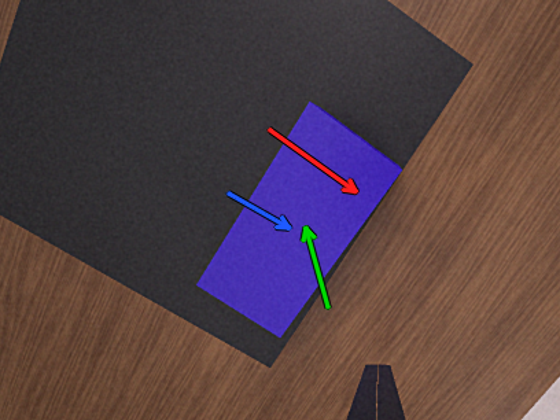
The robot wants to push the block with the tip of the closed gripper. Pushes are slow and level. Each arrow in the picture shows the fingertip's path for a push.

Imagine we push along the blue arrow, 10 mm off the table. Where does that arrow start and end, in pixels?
From [228, 193] to [288, 227]

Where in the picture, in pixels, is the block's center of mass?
[300, 224]

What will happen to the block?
It slides, and turns counterclockwise by about 15° (seen from above).
